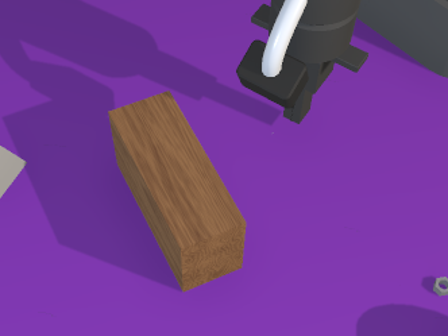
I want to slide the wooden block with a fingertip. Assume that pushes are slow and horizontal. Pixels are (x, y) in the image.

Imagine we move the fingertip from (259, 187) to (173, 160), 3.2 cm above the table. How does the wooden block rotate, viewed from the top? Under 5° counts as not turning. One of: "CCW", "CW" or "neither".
CCW

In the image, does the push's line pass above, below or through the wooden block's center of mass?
Above it

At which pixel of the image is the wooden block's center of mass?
(176, 191)

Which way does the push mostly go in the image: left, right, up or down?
left
